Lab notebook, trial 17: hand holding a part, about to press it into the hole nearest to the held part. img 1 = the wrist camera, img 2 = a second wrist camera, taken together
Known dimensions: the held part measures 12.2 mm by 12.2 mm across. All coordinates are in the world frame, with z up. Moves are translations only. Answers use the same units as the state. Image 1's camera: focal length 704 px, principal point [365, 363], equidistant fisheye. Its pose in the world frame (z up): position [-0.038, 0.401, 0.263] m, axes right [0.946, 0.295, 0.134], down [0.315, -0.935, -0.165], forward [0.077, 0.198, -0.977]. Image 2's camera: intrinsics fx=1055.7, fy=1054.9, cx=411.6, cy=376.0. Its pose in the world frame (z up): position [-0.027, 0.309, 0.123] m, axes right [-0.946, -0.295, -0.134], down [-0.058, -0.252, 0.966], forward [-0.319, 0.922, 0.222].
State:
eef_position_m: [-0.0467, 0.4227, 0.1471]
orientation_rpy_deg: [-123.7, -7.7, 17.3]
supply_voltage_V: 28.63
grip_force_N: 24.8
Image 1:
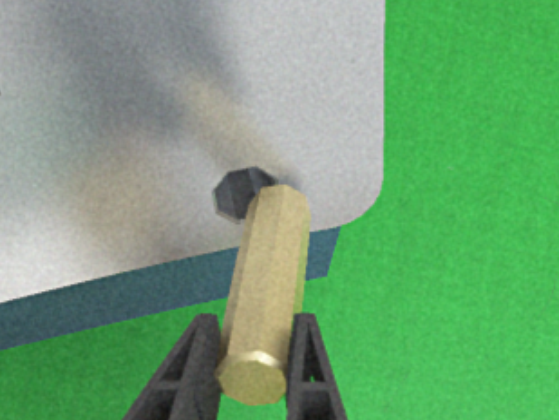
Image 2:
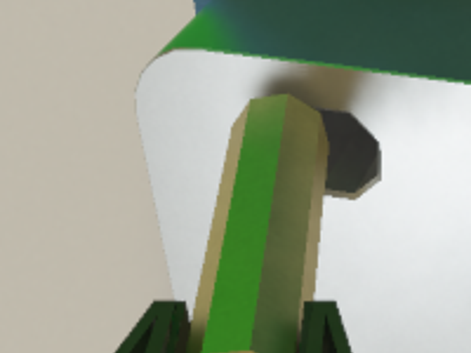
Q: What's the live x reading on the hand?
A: -0.0467
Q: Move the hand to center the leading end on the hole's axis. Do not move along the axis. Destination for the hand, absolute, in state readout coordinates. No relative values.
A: [-0.0533, 0.4208, 0.1501]
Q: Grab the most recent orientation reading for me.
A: [-123.7, -7.7, 17.3]
